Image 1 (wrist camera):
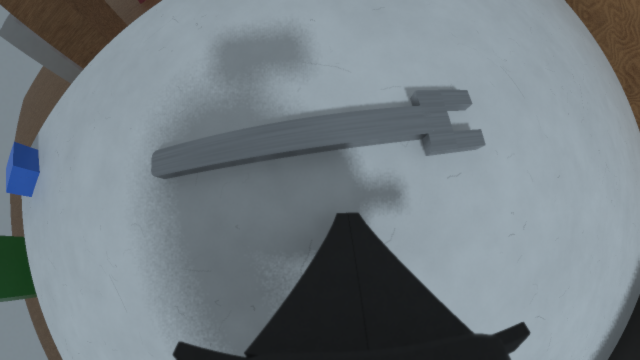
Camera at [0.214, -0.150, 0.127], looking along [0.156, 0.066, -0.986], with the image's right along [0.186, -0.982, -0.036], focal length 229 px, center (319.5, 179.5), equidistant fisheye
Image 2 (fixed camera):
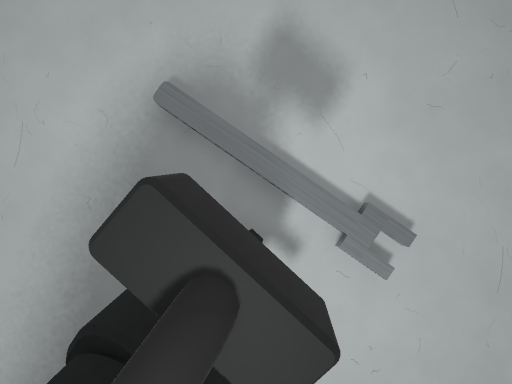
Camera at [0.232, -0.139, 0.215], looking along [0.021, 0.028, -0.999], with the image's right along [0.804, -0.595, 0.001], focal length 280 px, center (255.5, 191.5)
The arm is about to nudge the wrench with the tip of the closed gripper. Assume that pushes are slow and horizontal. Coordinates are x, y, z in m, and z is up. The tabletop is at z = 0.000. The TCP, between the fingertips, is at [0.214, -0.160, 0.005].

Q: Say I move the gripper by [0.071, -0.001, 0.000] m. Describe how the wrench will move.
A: It slides, and turns counterclockwise by about 15° (seen from above).

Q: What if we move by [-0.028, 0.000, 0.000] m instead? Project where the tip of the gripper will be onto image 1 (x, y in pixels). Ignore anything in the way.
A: [337, 272]
